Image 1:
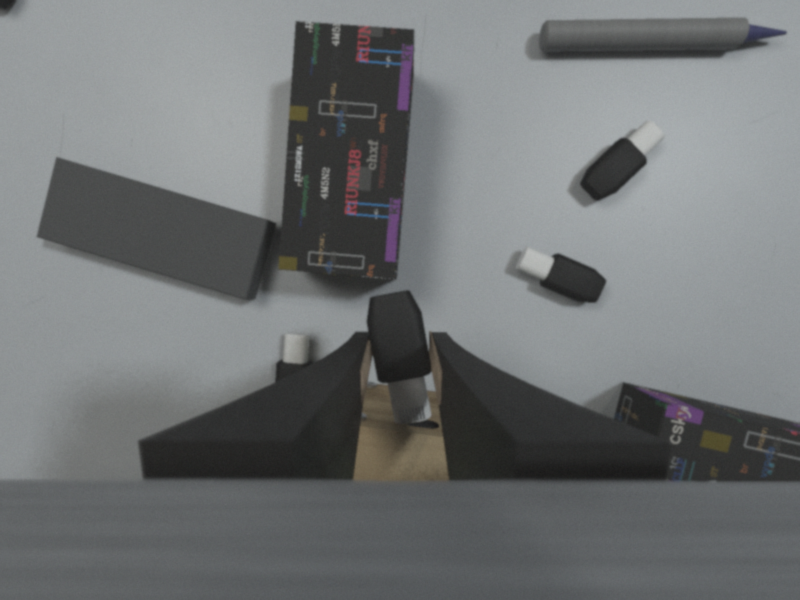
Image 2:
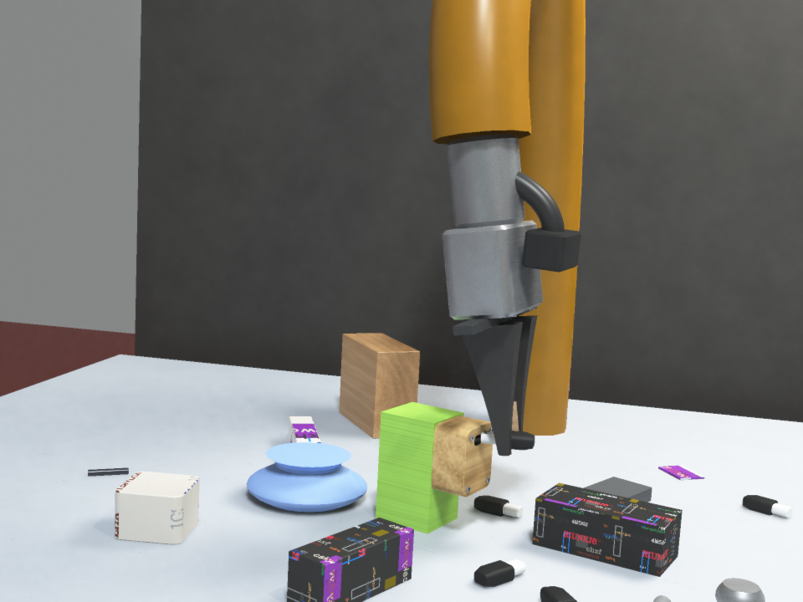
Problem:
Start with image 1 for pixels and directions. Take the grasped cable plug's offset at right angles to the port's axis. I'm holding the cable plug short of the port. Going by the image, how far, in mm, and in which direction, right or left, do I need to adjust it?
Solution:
2.3 mm, right
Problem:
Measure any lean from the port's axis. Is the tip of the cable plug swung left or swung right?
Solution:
It's swung right.
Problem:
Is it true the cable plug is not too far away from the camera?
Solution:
Yes
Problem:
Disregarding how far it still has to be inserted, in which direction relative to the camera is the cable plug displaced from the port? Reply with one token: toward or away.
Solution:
toward
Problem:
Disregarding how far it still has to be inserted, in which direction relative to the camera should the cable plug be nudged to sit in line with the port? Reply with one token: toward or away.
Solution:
away
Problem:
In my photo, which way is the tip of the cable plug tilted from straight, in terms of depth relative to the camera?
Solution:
Away from the camera
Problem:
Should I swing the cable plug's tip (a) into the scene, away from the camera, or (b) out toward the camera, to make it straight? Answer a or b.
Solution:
b
